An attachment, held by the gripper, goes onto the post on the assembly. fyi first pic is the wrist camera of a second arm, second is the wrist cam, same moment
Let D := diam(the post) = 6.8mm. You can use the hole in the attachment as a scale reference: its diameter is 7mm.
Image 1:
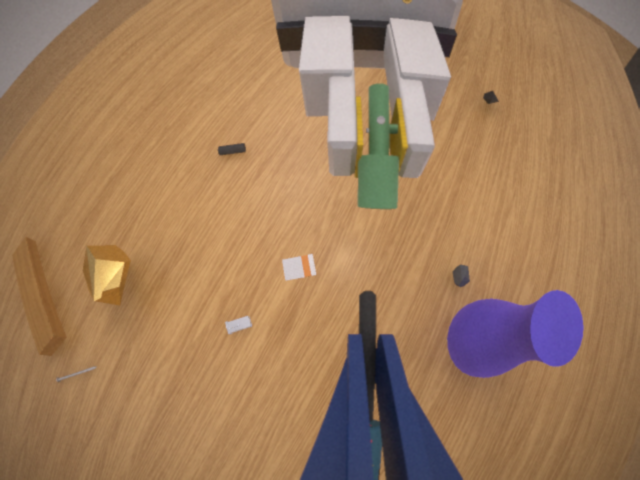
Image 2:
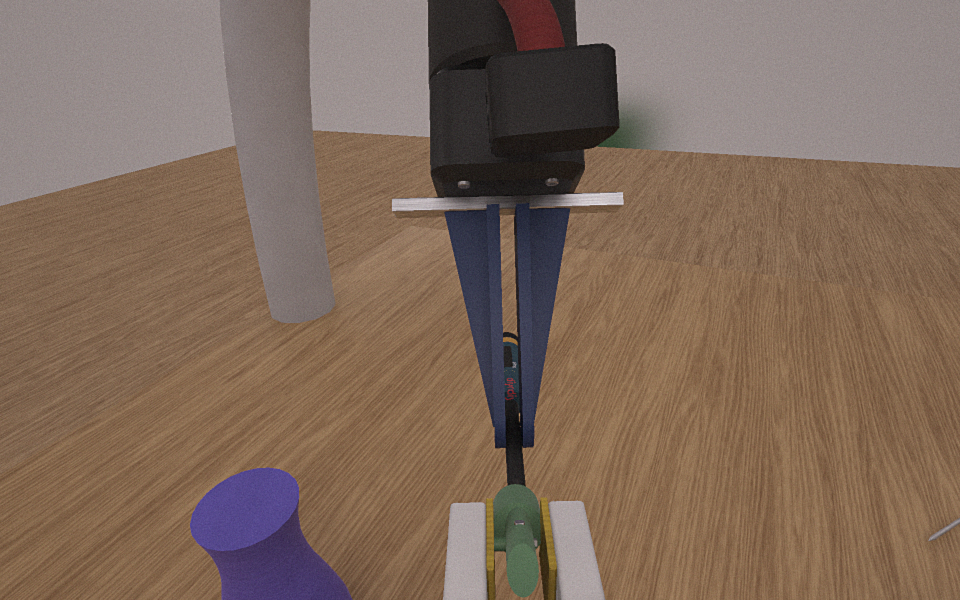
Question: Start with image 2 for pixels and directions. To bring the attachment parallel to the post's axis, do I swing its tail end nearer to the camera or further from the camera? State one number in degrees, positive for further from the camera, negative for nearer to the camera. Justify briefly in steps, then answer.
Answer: If it were straight, the attachment would be seen about 47° from end-on
It's seen about 18° from end-on
Its tail end leans 47 - 18 = 29° nearer to the camera, so its leading end points further from the camera
=> 29

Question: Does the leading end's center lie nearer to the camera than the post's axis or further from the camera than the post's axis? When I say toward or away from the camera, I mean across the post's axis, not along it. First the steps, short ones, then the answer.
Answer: Image 2: leading end at (515, 507), post at (516, 489)
Image 1: leading end at (377, 207), post at (367, 291)
Let g be the gap along the axis, d the offset away from image 2's camera, and s the offset to the right in image 2
s ≈ -0.8 mm
In image 2 it looks 5.1 mm out along the axis: 0.71 g + 0.7 d = 5.1
In image 1 it looks 29.0 mm out along the axis: 0.99 g - 0.14 d + 0.02 s = 29.0
Solving: g = 26.5 mm, d = -19.6 mm
=> nearer
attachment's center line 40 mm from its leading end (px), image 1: (378, 95)
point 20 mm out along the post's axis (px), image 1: (367, 241)
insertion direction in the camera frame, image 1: [-0.04, 0.95, -0.30]
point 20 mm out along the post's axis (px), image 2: (520, 534)
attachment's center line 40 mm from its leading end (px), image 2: (522, 565)
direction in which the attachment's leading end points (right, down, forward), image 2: [0.03, 0.06, 1.00]
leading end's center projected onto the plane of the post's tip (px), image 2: (511, 448)
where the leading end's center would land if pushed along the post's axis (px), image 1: (379, 282)
